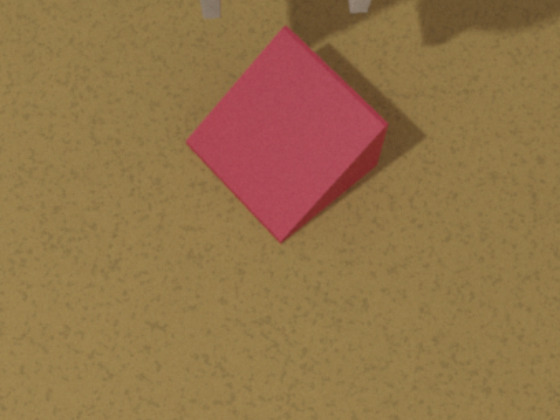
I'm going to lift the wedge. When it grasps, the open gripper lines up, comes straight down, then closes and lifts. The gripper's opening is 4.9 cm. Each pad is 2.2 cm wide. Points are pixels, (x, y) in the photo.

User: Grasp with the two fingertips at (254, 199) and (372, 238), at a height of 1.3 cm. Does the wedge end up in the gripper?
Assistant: No.
